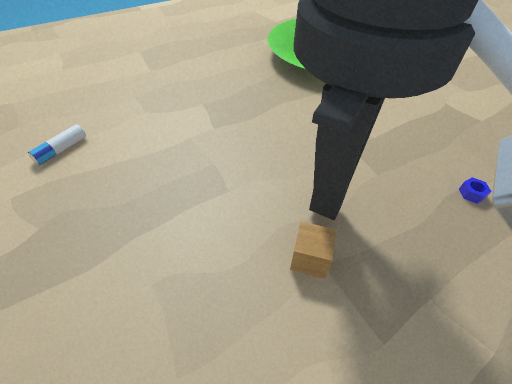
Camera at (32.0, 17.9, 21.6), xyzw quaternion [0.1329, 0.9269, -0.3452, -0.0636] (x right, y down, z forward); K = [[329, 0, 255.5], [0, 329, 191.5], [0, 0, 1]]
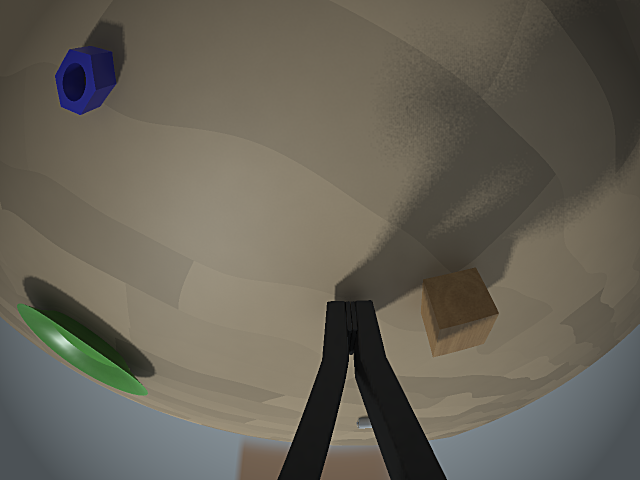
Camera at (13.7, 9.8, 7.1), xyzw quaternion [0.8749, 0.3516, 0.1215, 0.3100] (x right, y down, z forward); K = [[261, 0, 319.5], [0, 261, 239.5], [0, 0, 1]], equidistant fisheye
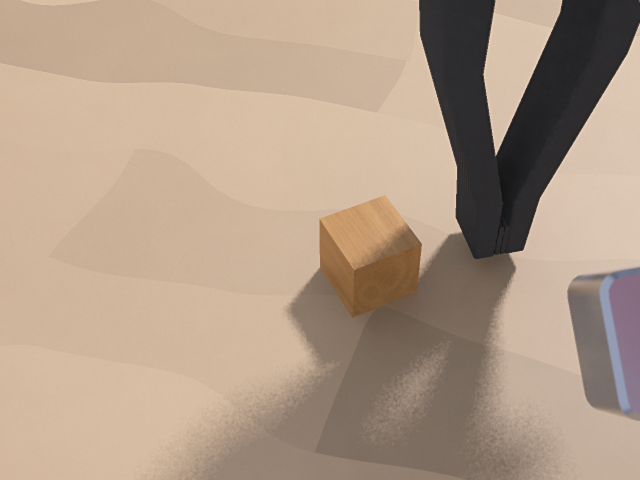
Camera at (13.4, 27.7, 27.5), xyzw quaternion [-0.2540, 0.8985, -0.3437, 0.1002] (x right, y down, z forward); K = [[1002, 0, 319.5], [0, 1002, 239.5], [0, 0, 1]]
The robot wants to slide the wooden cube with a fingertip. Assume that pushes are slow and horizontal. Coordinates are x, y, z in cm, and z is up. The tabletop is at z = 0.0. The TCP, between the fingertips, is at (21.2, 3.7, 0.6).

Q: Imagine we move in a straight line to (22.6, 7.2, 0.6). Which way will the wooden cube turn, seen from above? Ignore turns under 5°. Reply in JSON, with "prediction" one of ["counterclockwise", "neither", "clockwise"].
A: {"prediction": "clockwise"}

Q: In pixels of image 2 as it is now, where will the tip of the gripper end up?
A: (432, 291)

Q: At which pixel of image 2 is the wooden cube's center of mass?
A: (455, 313)

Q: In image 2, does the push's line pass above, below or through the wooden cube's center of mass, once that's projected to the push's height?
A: Above it
